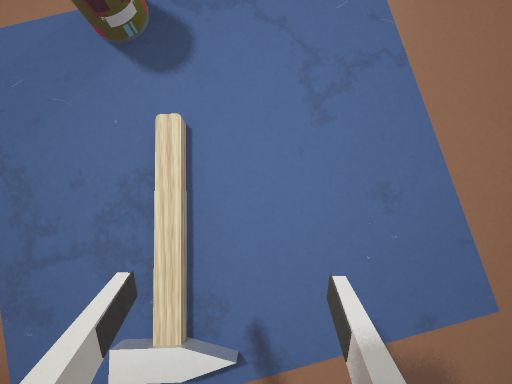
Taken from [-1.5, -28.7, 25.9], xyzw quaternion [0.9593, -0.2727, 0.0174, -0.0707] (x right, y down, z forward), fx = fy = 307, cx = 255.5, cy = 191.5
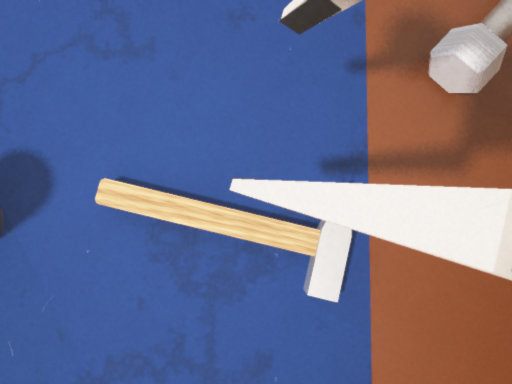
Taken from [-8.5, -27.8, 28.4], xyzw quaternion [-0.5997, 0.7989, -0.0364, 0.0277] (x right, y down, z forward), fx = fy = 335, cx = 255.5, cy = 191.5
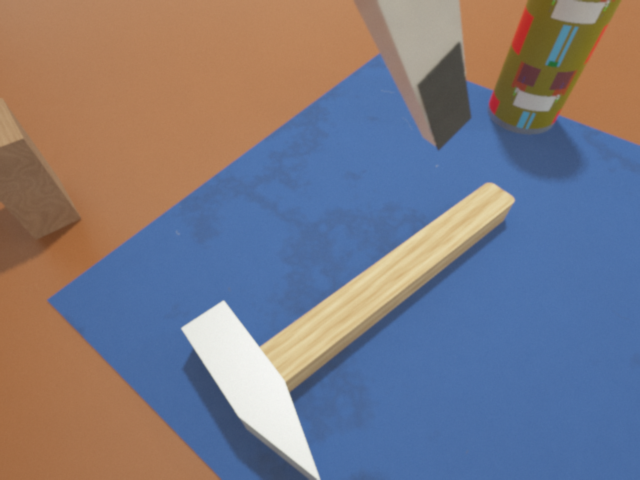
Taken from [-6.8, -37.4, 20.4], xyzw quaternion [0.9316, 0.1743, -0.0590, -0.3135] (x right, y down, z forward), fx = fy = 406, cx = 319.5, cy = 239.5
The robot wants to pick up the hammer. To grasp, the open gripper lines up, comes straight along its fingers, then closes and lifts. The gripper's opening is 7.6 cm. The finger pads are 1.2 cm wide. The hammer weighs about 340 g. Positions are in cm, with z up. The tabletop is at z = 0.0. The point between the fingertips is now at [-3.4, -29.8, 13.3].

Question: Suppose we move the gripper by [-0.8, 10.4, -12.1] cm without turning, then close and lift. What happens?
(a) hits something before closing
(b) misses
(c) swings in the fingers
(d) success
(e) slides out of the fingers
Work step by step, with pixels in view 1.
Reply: Open fingertips: [124, 156] and [216, 157]
Their height above the table: 1.2 cm
Way in: clear.
The fingers overlap it by 1.0 cm from their tips.
Width at the pads: 2.1 cm
Once gripped, the pads press on it head-on.
Weight: about 340 g
Center of mass: [165, 342]
That's more twist than the pads can resist.
Answer: c

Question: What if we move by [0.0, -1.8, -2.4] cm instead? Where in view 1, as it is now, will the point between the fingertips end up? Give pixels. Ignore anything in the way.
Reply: [255, 310]

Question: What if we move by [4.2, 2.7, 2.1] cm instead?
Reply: [289, 160]
